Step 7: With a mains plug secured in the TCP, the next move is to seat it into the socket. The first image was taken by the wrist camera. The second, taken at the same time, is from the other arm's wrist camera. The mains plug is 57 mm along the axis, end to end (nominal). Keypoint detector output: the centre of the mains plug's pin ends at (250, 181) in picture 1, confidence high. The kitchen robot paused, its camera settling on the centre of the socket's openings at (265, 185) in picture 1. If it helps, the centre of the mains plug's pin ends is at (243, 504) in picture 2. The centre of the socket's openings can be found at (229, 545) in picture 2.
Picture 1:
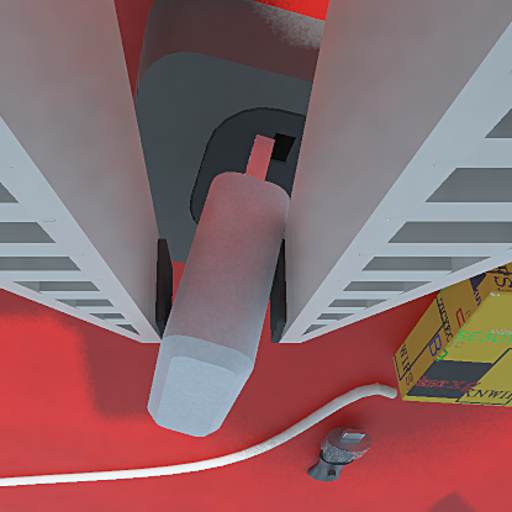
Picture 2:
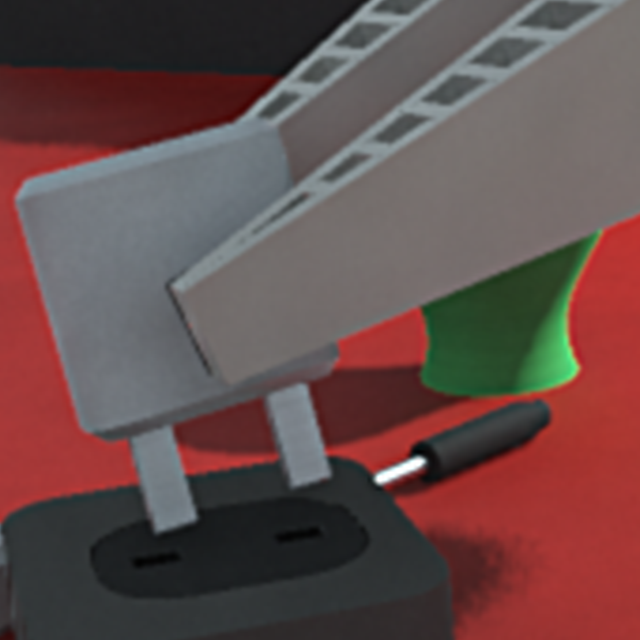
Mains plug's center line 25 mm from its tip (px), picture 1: (227, 267)
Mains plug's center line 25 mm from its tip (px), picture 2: (199, 348)
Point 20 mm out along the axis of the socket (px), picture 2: (216, 420)
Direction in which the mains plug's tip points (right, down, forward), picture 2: [0.26, 0.96, 0.10]
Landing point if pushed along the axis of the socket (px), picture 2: (245, 529)
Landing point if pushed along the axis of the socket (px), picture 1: (250, 169)
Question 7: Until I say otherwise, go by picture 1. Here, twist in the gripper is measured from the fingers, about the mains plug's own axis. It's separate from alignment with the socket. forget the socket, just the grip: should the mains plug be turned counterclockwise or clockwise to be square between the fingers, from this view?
counterclockwise
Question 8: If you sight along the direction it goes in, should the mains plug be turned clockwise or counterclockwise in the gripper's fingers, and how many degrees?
Counterclockwise, 11 degrees
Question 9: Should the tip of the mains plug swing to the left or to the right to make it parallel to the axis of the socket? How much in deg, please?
14° left
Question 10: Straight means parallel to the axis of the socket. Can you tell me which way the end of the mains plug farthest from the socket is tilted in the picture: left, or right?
Left
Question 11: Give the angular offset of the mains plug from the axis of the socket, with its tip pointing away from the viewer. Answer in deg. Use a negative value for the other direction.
-3
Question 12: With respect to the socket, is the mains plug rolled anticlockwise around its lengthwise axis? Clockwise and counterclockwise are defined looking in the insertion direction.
Yes
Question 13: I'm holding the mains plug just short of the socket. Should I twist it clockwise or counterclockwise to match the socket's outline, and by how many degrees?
Clockwise, 4 degrees.
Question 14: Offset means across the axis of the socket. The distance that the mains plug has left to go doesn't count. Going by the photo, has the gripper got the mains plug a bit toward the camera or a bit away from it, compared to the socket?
A bit toward the camera, 5 mm.
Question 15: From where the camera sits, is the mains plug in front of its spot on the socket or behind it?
in front
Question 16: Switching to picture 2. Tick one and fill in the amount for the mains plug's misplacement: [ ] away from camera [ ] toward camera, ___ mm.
Away from camera, 6 mm
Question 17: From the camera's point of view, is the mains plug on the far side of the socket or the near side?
The far side
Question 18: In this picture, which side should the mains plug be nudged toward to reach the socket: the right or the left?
It should be nudged toward the left.
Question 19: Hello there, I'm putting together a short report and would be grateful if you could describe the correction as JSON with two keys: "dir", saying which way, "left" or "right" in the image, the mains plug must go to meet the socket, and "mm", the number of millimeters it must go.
{"dir": "left", "mm": 3}
